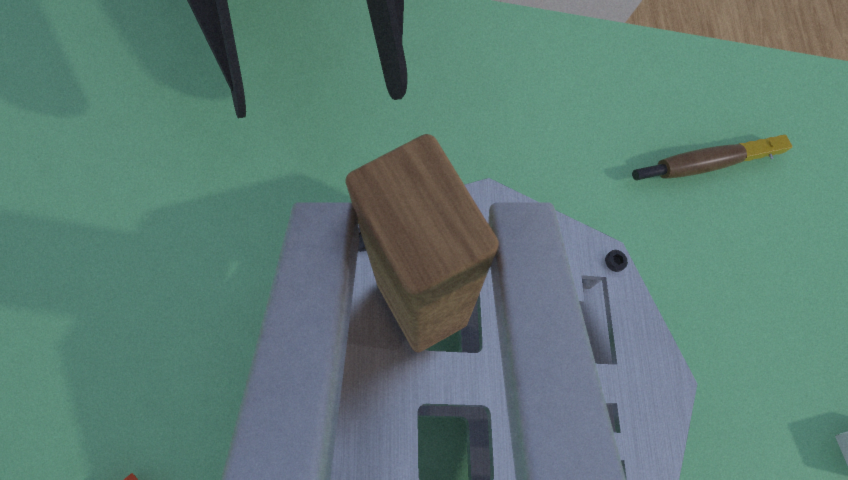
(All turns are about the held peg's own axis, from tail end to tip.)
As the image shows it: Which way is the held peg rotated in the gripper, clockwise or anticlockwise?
anticlockwise
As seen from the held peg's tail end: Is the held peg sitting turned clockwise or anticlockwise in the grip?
anticlockwise
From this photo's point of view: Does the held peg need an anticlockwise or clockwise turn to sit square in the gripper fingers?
clockwise
